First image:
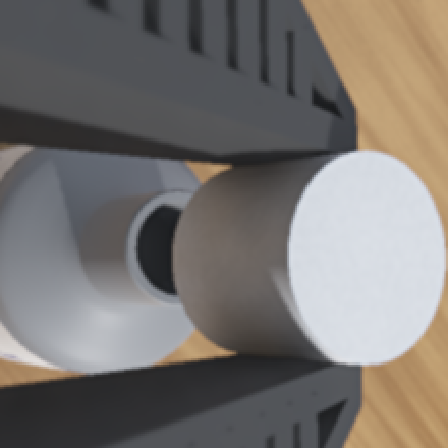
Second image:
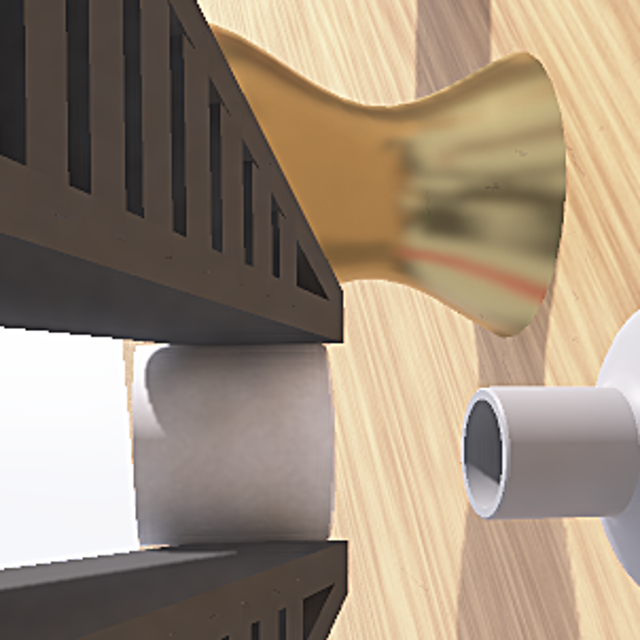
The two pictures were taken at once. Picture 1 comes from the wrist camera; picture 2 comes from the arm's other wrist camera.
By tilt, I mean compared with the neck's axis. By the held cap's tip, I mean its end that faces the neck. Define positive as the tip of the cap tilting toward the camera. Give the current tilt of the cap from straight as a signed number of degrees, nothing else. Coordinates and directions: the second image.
8.3
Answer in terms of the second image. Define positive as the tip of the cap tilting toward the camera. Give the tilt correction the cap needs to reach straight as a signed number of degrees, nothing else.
-8.3
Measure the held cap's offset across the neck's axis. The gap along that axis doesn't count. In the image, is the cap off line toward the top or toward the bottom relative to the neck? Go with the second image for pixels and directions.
Toward the top
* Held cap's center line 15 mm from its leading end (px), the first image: (366, 257)
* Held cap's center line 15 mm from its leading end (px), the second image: (146, 445)
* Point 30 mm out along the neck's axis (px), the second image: (133, 460)
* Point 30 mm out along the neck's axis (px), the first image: (352, 241)
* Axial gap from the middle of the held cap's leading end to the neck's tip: 13.9 mm
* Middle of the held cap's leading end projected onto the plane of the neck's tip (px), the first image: (180, 261)
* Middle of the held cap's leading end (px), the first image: (249, 260)
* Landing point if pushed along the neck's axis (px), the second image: (482, 439)
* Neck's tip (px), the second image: (482, 453)
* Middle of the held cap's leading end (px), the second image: (326, 441)
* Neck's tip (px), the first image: (180, 248)
